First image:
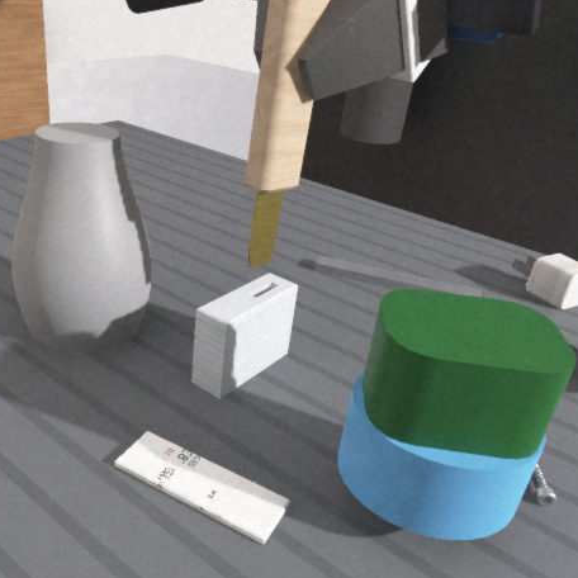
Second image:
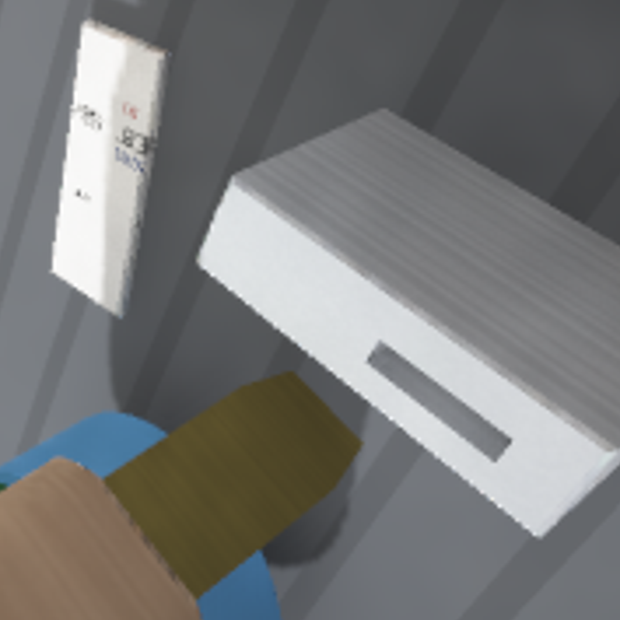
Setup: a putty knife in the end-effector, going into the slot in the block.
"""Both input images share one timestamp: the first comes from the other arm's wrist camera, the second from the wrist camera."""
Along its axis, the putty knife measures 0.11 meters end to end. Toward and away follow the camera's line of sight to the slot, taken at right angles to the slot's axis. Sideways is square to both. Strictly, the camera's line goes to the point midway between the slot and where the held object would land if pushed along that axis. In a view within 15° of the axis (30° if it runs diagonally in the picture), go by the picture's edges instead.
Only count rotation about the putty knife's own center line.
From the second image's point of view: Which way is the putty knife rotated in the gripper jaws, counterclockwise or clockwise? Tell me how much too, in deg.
clockwise, 11°
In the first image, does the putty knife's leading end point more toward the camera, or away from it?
away
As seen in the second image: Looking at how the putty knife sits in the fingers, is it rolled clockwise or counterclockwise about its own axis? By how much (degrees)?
clockwise, 11°
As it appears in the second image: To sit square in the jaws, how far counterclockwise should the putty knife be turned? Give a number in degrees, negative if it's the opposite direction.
11
